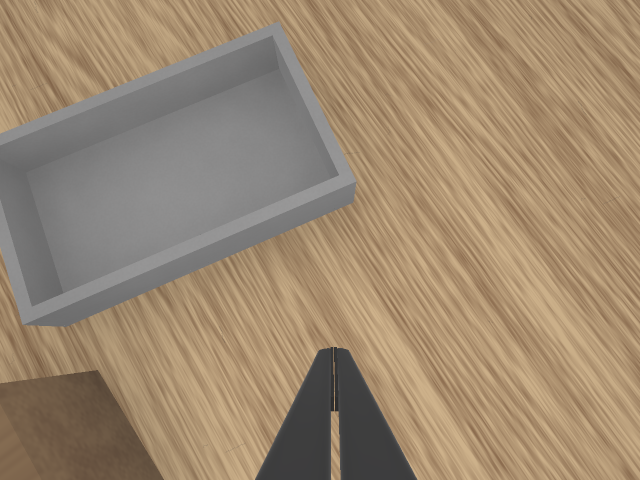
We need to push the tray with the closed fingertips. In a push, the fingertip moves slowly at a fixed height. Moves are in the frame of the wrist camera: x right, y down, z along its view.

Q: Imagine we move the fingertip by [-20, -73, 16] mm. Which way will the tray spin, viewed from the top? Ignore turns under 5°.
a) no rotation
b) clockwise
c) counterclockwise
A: c
